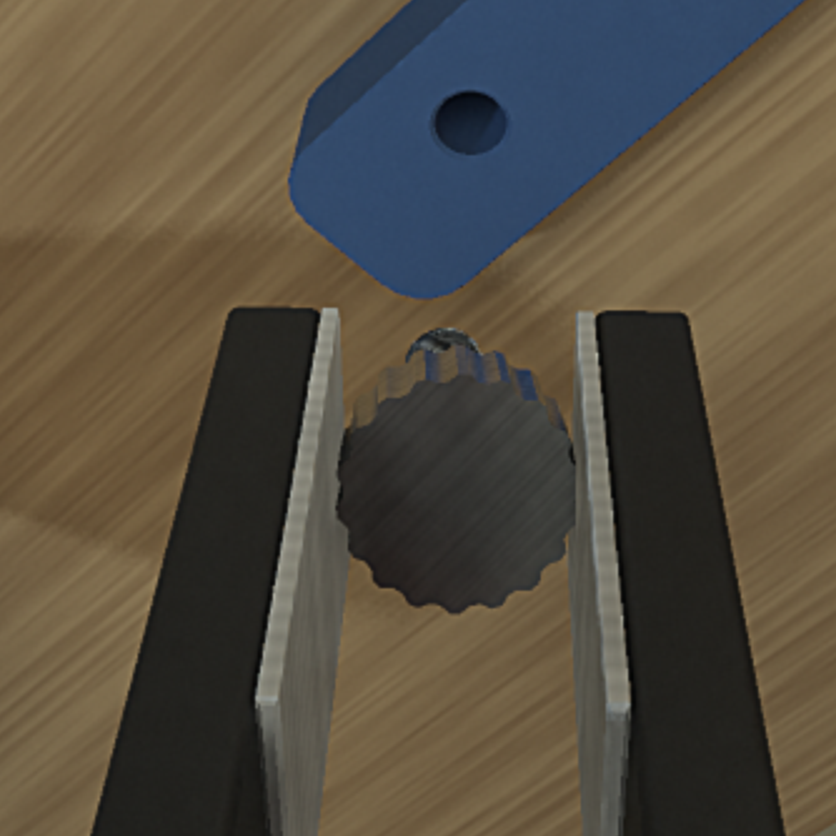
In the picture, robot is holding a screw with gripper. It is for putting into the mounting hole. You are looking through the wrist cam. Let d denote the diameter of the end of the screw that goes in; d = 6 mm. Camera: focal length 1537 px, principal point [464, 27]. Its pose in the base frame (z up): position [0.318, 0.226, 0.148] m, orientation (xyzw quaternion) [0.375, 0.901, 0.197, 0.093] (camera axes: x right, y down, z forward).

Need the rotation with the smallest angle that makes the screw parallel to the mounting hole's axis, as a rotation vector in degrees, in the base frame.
[-11, 17, 0]
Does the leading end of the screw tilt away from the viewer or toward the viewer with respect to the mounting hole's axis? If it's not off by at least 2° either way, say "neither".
Away
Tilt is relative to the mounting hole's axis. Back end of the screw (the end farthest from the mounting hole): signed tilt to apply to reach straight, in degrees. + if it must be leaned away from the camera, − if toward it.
20.1°
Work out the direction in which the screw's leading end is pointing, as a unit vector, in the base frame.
[0.29, 0.19, -0.94]
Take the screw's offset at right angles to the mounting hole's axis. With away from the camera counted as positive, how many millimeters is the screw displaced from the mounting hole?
-2.7 mm
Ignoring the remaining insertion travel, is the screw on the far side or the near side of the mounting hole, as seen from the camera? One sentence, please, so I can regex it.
It is on the near side.
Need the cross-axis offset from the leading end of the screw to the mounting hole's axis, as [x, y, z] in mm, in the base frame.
[1.1, 2.9, 0.0]
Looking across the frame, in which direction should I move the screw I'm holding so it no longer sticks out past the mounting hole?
To the right.
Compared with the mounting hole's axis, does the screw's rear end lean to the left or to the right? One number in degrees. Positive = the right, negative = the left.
3.0
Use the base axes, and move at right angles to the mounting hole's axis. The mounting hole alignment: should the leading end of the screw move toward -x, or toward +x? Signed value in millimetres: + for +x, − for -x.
1.1
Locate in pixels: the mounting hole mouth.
[470, 125]
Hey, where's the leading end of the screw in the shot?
[444, 364]
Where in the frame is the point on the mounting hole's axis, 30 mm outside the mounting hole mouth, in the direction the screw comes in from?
[464, 303]
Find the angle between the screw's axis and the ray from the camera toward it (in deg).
17.7°
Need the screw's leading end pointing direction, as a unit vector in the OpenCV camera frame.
[-0.05, -0.09, 0.99]
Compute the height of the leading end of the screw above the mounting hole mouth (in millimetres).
41.7 mm
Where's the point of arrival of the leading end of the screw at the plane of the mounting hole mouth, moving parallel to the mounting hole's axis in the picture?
[457, 101]
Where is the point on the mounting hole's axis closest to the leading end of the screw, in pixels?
[461, 395]
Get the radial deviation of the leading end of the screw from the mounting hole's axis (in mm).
3.1 mm
